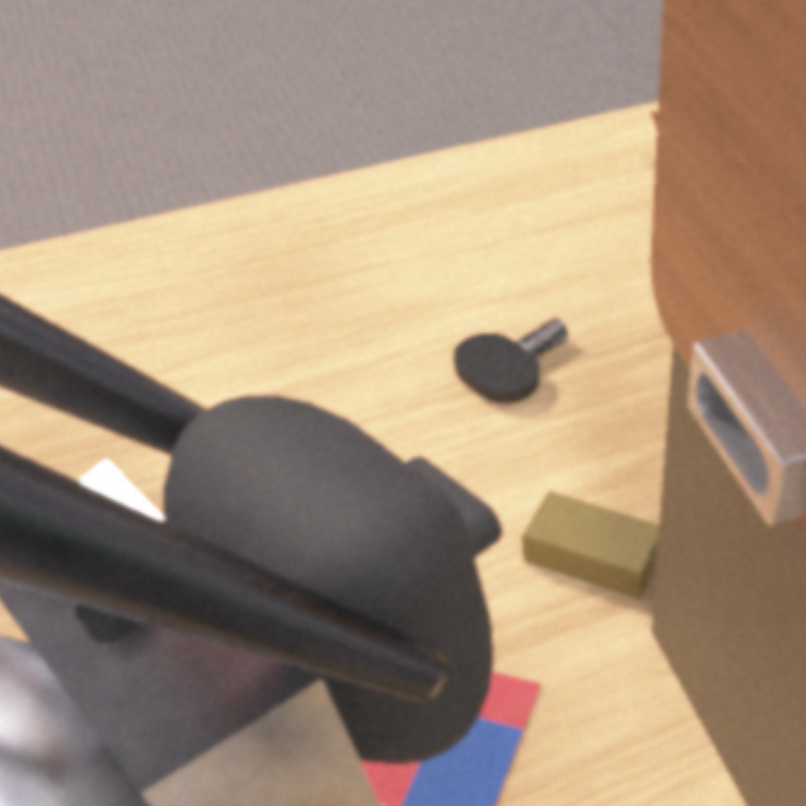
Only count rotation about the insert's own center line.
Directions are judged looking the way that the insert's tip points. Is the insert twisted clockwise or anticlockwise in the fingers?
clockwise
